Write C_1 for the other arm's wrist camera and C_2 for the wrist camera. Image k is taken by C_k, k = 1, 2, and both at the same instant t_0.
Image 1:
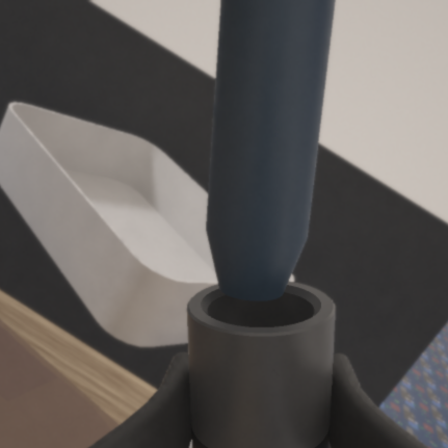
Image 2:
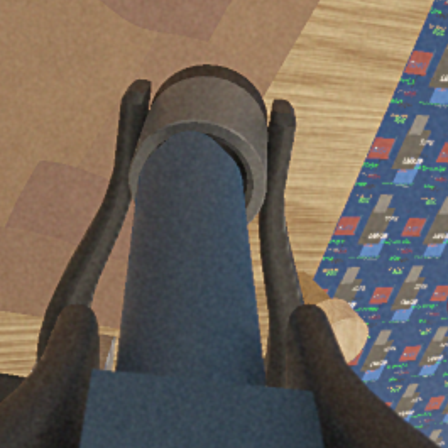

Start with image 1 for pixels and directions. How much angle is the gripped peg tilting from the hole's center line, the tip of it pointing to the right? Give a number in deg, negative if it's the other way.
-5

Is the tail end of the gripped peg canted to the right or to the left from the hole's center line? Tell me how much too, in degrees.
right, 5°

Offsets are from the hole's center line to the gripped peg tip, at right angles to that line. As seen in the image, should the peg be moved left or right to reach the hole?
Right

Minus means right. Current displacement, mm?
1.9 mm

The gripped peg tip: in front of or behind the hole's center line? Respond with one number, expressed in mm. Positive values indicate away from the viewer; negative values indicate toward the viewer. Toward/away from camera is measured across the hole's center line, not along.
5.3

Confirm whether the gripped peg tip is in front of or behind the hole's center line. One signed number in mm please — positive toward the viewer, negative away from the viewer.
-5.3

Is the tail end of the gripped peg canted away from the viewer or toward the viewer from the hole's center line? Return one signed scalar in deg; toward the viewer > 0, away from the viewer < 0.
-1

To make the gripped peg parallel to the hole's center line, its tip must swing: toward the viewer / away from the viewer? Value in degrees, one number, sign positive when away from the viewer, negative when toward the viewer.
1
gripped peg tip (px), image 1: [251, 289]
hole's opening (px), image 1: [260, 302]
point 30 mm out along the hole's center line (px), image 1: [261, 139]
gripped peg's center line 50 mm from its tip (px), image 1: [276, 14]
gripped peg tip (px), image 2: [190, 160]
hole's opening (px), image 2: [196, 183]
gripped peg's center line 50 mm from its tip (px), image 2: [189, 308]
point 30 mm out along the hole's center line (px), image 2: [182, 264]
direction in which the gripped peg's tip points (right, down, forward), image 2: [0.02, -0.43, 0.90]
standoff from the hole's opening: 0.7 mm
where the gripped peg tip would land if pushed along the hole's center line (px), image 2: [190, 159]
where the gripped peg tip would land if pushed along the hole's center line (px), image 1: [251, 292]
